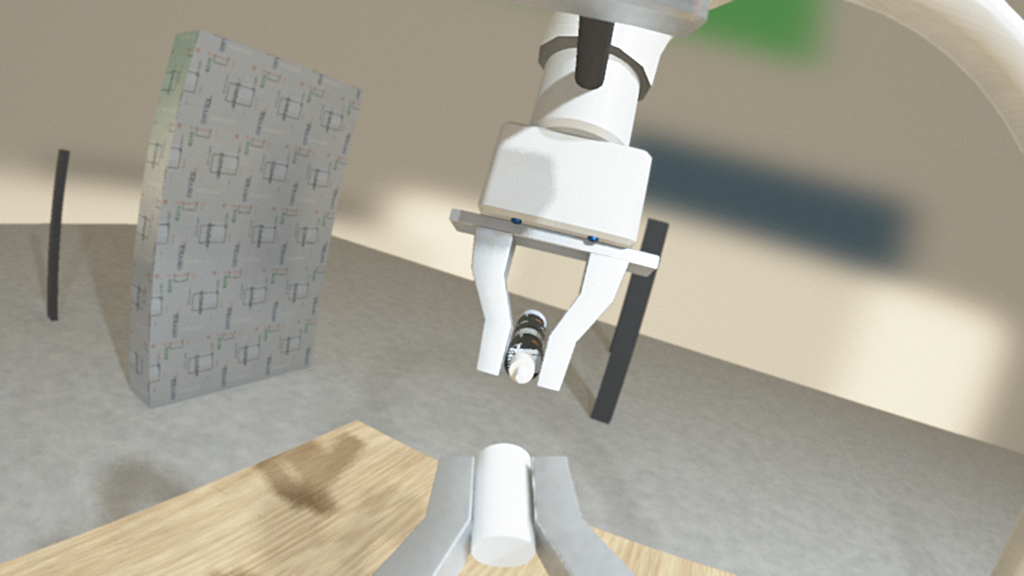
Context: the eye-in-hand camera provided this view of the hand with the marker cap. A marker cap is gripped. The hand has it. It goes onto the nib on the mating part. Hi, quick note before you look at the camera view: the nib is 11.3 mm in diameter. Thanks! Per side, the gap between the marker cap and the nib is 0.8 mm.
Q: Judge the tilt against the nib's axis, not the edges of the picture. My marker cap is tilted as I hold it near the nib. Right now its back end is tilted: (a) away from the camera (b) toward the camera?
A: a

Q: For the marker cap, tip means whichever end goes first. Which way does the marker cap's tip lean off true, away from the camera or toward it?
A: Toward

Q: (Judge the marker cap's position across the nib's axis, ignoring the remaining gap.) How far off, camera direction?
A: 8.2 mm too far from the camera.

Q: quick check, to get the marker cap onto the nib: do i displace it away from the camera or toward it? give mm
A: toward the camera, 8.2 mm

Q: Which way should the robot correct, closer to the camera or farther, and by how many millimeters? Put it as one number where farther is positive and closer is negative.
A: -8.2 mm

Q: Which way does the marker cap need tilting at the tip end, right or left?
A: Right
